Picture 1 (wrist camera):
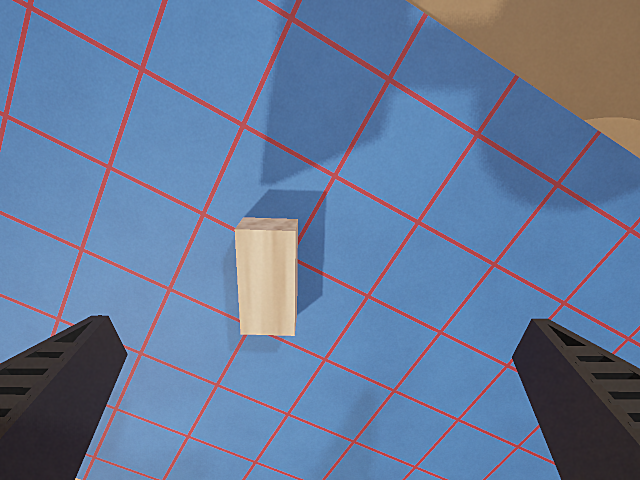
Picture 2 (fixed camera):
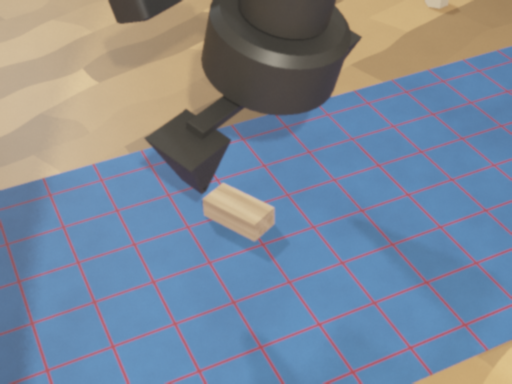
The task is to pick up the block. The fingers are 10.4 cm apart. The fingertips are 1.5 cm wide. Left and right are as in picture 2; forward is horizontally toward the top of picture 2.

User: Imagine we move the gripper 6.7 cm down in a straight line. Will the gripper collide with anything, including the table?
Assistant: Yes
